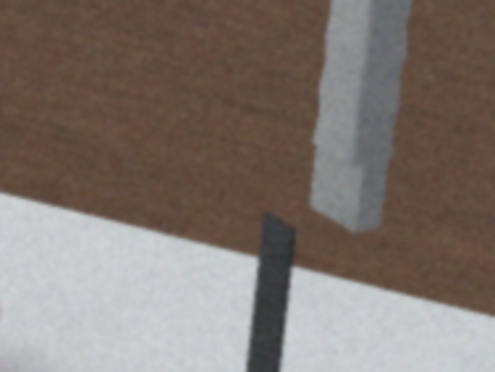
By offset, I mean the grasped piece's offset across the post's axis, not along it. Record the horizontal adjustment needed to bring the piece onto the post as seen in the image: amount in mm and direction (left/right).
11 mm left
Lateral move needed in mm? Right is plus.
-11 mm
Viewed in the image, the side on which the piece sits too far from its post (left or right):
Right
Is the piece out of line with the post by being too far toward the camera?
No
